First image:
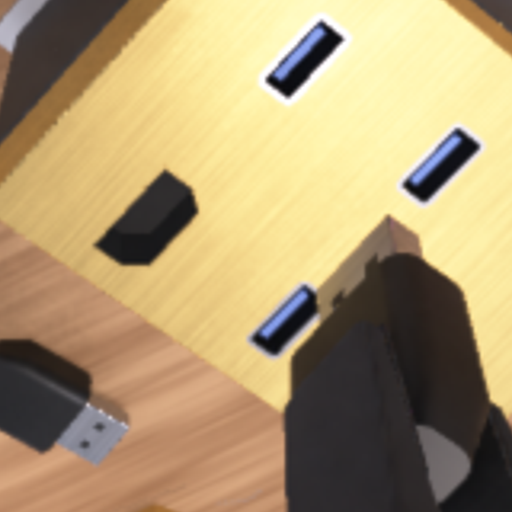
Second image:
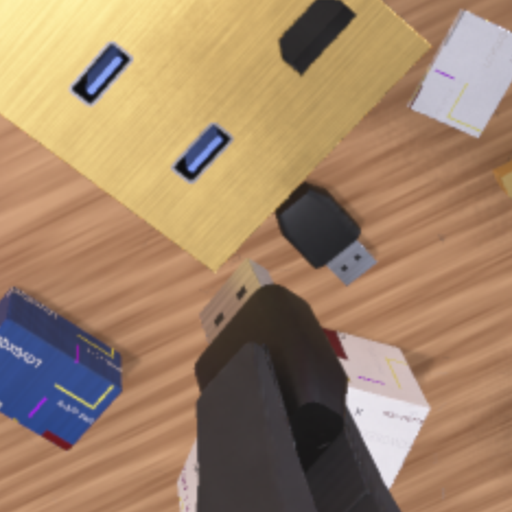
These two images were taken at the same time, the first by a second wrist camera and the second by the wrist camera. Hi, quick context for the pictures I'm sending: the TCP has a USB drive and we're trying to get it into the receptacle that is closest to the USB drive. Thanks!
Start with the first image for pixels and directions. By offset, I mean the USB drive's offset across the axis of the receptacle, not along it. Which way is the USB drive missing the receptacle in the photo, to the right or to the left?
It's missing it to the right.
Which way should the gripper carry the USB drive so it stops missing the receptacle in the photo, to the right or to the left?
It should carry it to the left.
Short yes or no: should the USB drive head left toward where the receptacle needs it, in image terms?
Yes
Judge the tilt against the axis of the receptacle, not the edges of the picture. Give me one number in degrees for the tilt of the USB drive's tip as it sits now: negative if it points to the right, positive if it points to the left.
-5°
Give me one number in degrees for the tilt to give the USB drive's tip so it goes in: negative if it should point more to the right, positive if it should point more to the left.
+5°
